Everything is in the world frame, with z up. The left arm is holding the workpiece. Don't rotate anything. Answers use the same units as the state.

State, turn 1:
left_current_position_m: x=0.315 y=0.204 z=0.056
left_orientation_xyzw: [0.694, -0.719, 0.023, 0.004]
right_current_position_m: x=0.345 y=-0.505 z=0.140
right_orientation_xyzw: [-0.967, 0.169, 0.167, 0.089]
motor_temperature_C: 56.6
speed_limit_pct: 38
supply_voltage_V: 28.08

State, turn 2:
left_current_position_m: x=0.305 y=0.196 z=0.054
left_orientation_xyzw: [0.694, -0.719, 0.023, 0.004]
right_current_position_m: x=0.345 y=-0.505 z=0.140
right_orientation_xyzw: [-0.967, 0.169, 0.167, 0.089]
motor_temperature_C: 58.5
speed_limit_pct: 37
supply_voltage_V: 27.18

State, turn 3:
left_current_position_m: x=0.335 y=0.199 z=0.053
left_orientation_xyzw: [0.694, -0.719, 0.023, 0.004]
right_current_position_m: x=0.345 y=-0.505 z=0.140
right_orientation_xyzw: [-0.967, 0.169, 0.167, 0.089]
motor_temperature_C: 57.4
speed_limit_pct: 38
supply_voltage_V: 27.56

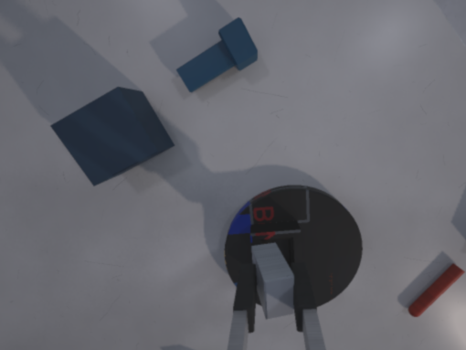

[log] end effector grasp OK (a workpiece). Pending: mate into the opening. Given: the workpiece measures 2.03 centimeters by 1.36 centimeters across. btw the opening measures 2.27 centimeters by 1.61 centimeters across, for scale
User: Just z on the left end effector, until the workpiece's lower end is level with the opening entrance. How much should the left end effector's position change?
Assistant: x=0.000 y=0.000 z=-0.004
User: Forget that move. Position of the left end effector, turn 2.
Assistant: x=0.305 y=0.196 z=0.054
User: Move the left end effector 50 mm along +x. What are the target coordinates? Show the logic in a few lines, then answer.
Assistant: Now at x=0.335 y=0.199 z=0.053
Move by x=0.050 y=0.000 z=0.000
x: 0.335 + 0.050 = 0.385
y: 0.199 + 0.000 = 0.199
z: 0.053 + 0.000 = 0.053
=> x=0.385 y=0.199 z=0.053
